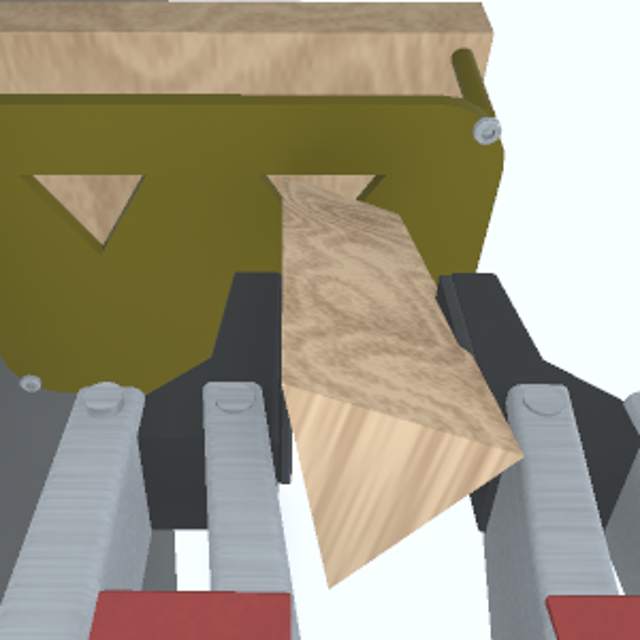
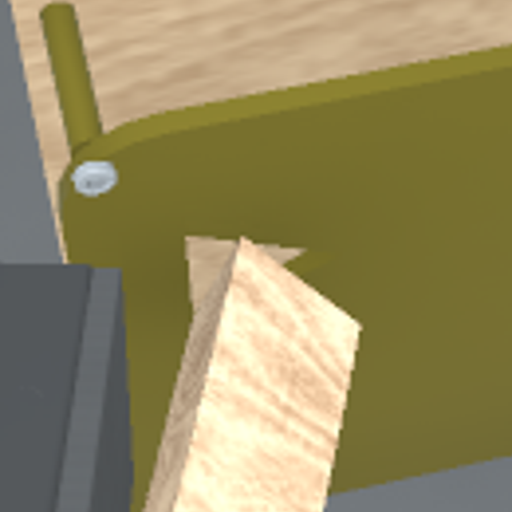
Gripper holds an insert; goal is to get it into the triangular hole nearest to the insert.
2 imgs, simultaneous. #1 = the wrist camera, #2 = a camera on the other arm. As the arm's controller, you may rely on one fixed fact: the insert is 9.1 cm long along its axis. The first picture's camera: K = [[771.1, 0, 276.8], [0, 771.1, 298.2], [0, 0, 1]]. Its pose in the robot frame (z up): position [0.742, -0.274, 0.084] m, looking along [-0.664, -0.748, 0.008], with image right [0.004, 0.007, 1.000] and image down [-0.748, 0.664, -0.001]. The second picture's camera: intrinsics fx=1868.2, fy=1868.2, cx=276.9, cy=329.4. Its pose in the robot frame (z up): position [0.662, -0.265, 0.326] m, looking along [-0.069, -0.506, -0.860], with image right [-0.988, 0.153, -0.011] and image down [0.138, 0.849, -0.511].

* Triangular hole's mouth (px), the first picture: (320, 203)
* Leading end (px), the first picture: (329, 227)
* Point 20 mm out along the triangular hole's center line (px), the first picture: (325, 268)
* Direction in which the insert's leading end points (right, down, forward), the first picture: [0.01, -0.37, 0.93]
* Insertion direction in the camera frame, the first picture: [-0.01, -0.72, 0.69]
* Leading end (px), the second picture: (265, 293)
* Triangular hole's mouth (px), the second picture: (241, 275)
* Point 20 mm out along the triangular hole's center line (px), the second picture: (272, 391)
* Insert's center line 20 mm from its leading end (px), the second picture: (236, 414)
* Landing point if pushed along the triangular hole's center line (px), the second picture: (257, 265)
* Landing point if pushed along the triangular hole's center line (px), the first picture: (328, 212)
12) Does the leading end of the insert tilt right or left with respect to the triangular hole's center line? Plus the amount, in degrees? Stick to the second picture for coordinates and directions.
Right, 24 degrees
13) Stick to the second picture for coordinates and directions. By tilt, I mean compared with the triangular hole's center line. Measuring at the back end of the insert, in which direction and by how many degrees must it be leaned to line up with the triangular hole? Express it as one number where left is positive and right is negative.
-24°
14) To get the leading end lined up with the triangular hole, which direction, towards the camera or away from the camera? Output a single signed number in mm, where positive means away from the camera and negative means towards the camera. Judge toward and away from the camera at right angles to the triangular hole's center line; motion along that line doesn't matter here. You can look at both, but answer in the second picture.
1.4
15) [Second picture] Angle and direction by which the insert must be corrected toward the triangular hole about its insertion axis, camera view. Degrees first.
18° counterclockwise
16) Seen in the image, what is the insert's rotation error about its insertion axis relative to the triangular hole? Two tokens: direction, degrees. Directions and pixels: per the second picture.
clockwise 18
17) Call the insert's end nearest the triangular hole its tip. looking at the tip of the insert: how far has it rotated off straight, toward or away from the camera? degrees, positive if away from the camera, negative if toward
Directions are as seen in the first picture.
+24°
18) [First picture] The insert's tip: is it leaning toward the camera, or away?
away
